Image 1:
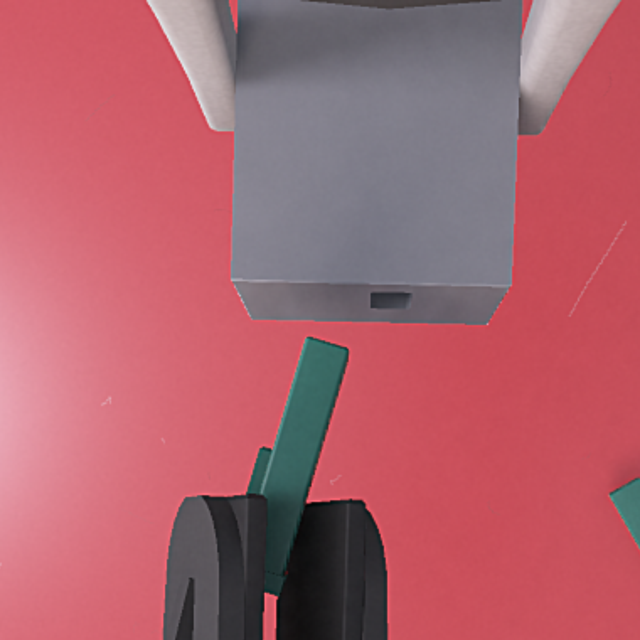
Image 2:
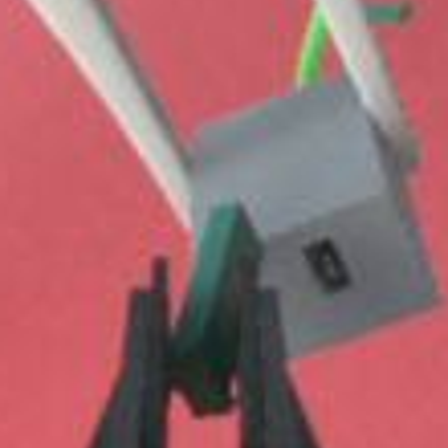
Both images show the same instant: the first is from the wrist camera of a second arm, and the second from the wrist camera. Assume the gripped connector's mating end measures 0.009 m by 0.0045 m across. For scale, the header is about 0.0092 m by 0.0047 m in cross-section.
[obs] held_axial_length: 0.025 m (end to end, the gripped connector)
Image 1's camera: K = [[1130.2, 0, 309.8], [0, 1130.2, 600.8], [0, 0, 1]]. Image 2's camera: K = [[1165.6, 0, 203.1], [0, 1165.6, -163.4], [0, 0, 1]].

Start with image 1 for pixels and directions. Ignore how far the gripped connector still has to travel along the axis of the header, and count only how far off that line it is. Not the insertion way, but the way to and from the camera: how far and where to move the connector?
17.4 mm farther from the camera
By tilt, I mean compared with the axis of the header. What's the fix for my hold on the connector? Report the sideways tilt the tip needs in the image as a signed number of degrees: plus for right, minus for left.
-15°
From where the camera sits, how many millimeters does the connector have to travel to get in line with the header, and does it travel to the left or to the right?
6.5 mm, to the right
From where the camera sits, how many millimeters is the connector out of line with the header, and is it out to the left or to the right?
6.5 mm, to the left
